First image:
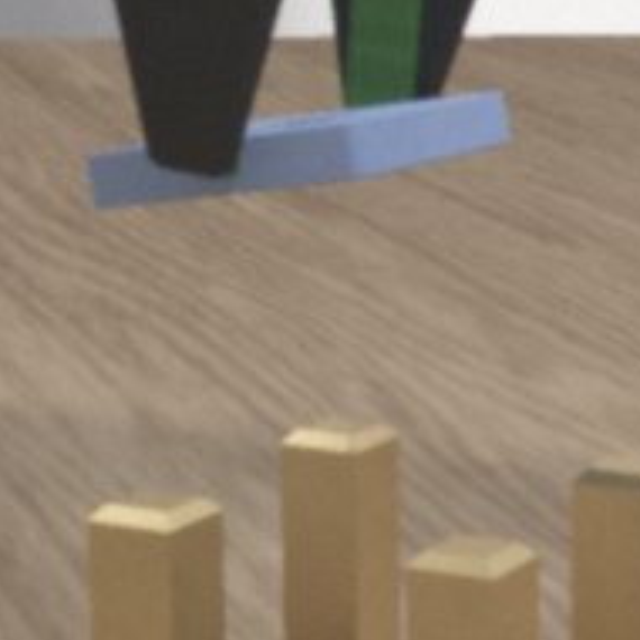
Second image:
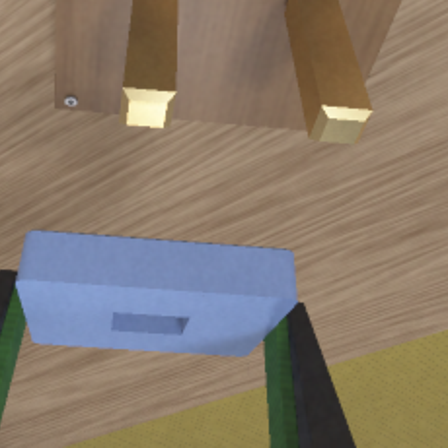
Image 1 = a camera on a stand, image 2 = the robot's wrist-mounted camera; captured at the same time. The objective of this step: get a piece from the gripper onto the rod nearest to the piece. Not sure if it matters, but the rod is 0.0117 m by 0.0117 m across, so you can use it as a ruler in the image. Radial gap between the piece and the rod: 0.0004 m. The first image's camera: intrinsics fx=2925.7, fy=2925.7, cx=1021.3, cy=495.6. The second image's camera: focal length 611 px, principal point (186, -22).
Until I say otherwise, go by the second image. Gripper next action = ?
Swing the piece's back end 11 deg toward the camera, pivoting on its leading end. Shift the piece 3.0 mm left and 2.6 mm toward the camera. Then push it straight on.
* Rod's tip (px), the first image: (340, 426)
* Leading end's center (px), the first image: (308, 175)
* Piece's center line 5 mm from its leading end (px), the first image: (302, 138)
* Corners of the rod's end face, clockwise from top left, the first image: (298, 429), (329, 416), (381, 423), (350, 435)
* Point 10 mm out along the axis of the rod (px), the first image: (339, 355)
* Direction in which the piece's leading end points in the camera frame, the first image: [0.13, 0.97, 0.19]
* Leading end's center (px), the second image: (152, 279)
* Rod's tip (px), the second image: (146, 114)
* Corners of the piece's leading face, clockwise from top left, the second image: (24, 227), (296, 248), (245, 316), (40, 302)
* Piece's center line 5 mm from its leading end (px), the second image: (149, 310)
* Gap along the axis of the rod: 35.2 mm
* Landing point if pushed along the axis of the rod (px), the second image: (159, 122)
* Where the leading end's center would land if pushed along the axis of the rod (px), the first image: (312, 428)
